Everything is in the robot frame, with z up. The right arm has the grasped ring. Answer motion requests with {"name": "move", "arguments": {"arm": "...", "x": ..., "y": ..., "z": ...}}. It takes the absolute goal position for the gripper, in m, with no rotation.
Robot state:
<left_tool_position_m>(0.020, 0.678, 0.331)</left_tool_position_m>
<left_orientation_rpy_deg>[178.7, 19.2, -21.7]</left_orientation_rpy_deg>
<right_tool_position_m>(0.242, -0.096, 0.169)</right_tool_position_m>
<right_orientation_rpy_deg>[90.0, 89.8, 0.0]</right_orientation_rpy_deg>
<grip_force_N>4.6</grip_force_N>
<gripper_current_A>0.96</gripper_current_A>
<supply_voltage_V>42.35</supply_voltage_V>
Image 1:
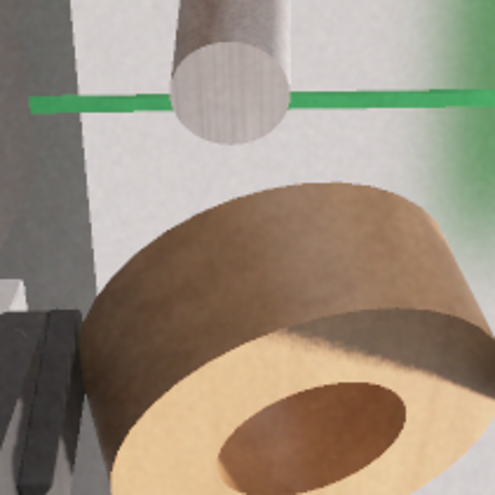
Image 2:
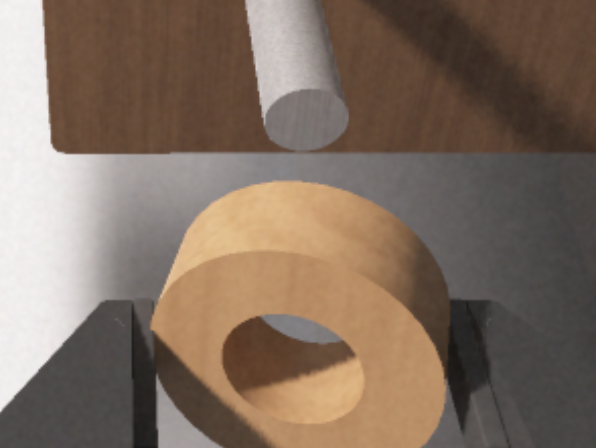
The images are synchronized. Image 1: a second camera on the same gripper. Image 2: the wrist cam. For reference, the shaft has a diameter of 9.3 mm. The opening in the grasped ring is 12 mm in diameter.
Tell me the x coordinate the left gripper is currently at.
0.020

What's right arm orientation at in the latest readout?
[90.0, 89.8, 0.0]
